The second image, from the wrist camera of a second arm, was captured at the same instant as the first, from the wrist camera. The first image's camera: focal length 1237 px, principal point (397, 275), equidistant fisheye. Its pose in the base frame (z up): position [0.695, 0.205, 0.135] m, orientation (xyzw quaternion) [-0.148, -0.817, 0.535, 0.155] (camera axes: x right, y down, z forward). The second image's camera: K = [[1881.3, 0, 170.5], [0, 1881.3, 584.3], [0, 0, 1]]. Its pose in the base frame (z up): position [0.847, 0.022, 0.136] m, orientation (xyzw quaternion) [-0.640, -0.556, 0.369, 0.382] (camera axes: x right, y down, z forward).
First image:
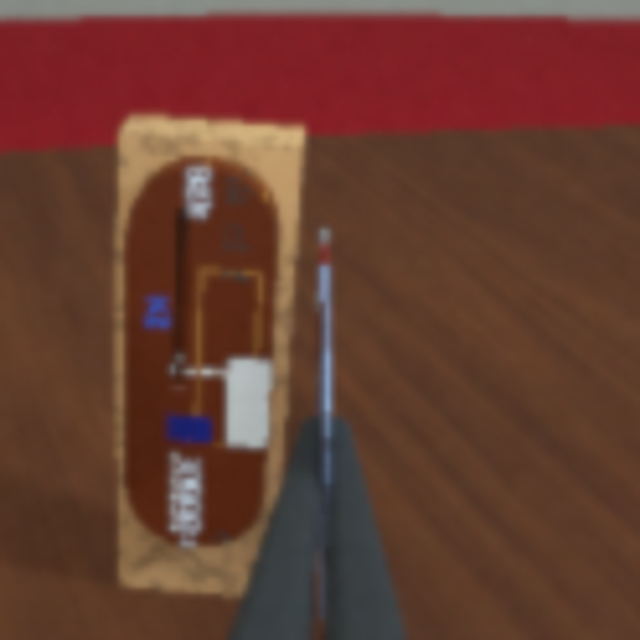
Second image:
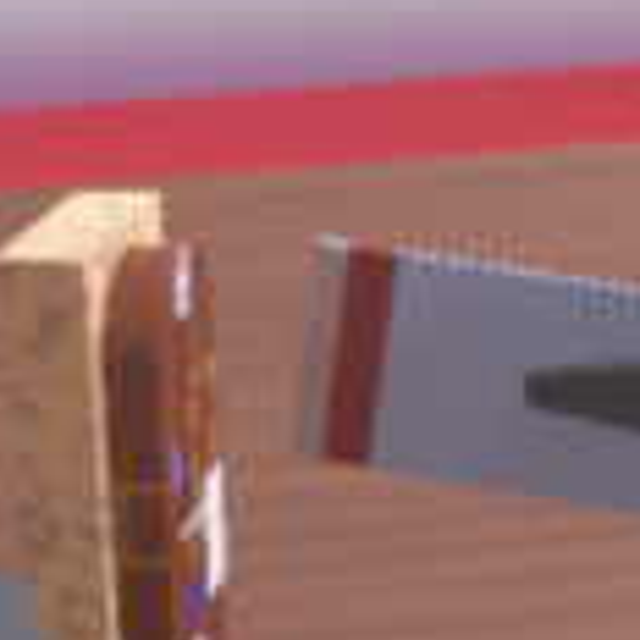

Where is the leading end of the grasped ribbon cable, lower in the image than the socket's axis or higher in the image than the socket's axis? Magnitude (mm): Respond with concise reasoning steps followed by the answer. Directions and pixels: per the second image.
Tip at (301, 349), socket at (185, 436)
Gap along the axis ≈ 8.9 mm
Pushed straight in, it lands at (230, 346)
Its miss has a component of 92.0 px up in the image
Scale that way ≈ 8.56 px/mm
Offset = 92.0 / 8.56 = 10.7 mm
=> 10.7 mm higher
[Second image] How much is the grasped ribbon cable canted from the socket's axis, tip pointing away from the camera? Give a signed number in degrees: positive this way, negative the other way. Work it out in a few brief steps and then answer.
If it were straight, the grasped ribbon cable would be seen about 78° from end-on
It's seen about 83° from end-on
Its rear end leans 83 - 78 = 5° away from the camera, so its tip points toward the camera
=> -5
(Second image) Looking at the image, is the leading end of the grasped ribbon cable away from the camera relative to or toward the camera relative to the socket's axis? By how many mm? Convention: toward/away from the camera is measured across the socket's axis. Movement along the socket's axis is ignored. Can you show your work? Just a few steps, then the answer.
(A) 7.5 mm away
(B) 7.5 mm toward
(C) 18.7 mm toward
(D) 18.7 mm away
The second image: tip at (301, 349), socket at (185, 436)
The first image: tip at (320, 315), socket at (179, 301)
Let g be the gap along the axis, d the offset away from the second image's camera, and s the offset downward in the second image
s ≈ -10.7 mm
In the second image it looks 13.4 mm out along the axis: 0.96 g + 0.27 d + 0.01 s = 13.4
In the first image it looks 19.6 mm across the axis (right is positive): 0.99 d - 0.1 s = 19.6
Solving: g = 8.8 mm, d = 18.7 mm
=> D
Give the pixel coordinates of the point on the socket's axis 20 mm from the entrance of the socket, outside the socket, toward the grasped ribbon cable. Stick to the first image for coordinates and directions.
(160, 361)
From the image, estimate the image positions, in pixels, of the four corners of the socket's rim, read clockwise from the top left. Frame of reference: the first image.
(176, 209), (188, 210), (183, 387), (172, 386)
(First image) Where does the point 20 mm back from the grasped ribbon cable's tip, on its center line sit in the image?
(322, 399)
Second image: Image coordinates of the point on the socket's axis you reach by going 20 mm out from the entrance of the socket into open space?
(359, 446)
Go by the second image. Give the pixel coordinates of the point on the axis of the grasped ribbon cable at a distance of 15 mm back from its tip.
(425, 370)
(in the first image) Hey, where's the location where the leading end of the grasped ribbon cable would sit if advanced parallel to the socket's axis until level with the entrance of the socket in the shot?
(321, 290)
